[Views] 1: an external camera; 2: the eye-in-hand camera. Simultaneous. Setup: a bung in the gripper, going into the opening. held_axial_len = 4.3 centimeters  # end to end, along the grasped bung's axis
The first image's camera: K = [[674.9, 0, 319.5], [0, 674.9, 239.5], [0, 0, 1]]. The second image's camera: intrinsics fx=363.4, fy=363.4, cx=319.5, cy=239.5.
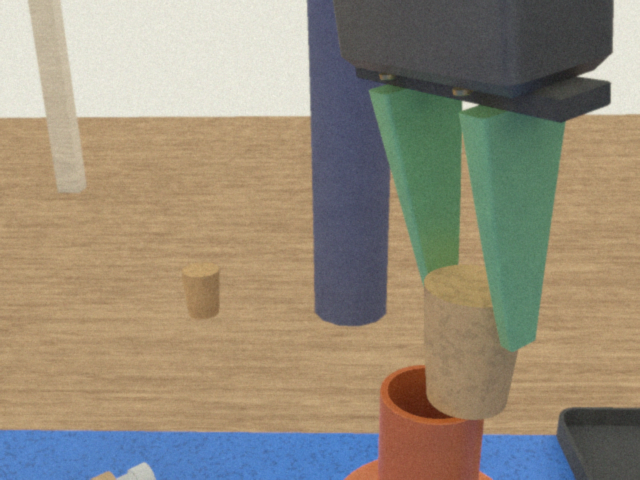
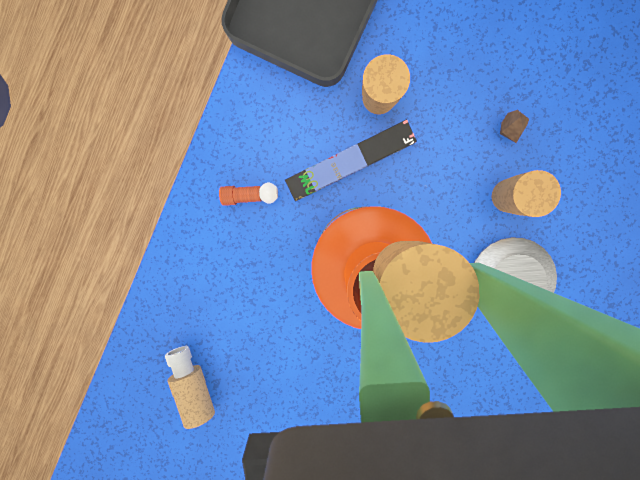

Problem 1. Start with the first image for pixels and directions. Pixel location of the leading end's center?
[466, 395]
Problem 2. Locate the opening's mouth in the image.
[432, 392]
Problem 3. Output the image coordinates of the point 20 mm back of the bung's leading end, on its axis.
[470, 345]
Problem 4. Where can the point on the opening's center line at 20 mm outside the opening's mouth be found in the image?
[435, 342]
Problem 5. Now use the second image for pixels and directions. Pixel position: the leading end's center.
[404, 271]
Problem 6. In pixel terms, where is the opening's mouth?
[387, 291]
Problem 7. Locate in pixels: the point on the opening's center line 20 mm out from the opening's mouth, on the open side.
[395, 303]
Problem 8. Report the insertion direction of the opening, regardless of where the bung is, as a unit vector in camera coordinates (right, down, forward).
[0.04, -0.09, 1.00]
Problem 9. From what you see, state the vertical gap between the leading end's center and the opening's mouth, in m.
0.0002
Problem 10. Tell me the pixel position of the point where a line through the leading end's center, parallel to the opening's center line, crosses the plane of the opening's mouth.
[404, 271]
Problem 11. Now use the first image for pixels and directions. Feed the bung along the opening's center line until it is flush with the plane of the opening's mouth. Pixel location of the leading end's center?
[466, 396]
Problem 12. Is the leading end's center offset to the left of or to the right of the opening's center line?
Right
